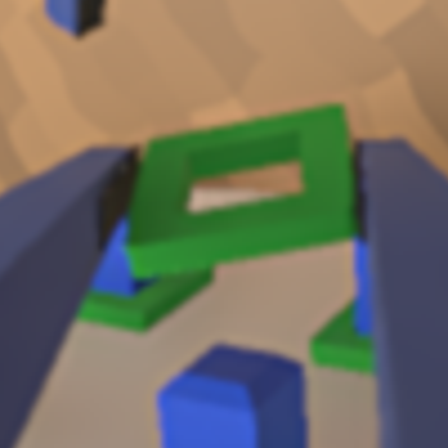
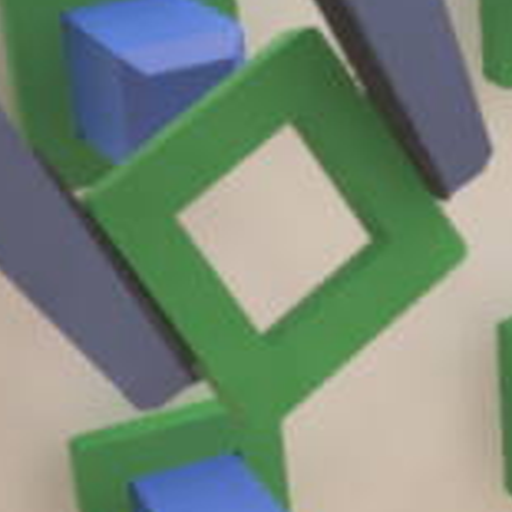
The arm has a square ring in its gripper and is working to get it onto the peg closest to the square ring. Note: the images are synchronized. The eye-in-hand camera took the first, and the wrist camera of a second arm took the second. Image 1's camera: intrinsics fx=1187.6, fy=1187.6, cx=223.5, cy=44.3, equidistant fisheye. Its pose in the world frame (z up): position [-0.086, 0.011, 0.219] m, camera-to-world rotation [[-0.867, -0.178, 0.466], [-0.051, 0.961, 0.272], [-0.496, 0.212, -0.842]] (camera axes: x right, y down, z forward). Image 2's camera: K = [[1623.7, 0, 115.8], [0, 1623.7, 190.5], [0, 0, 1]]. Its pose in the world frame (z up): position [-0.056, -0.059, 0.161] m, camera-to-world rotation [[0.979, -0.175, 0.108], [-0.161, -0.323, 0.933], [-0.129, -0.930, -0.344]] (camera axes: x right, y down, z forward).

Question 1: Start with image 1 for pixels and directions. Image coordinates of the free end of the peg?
[230, 362]
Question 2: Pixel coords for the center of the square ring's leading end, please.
[249, 201]
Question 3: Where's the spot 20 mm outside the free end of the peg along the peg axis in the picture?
[216, 196]
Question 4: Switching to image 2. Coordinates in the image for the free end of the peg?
[195, 109]
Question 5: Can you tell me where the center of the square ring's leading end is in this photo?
[266, 226]
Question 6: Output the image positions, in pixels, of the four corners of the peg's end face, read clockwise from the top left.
[146, 75], [233, 56], [242, 143], [158, 162]
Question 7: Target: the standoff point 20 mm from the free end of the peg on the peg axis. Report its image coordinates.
[281, 171]
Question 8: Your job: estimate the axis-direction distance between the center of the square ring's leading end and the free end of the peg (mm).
17.6 mm
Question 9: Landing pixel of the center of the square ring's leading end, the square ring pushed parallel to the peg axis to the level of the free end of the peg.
[193, 167]
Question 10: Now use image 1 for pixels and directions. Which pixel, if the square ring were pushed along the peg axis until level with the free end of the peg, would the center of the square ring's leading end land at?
[259, 344]
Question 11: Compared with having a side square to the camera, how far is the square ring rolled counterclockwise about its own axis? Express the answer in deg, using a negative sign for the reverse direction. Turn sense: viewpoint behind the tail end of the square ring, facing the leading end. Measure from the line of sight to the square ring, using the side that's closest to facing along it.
-10
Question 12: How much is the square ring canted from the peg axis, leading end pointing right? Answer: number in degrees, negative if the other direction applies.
10
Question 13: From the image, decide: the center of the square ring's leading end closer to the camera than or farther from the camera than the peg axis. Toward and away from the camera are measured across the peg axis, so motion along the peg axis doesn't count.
farther
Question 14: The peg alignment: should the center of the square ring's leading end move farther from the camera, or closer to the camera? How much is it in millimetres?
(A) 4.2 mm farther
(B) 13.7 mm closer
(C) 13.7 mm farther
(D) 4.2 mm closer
D
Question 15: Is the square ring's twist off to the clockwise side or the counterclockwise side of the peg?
counterclockwise
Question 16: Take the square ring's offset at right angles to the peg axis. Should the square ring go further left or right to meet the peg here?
left
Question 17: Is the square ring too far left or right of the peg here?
right
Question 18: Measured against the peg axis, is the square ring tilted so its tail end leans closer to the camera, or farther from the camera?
closer
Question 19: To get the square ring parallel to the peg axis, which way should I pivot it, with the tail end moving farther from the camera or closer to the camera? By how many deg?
farther, 11 deg
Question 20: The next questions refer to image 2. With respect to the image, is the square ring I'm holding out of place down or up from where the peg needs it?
down
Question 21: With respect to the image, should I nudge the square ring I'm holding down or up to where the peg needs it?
up
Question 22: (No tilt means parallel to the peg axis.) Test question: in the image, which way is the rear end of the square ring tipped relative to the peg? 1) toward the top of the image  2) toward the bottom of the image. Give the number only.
1
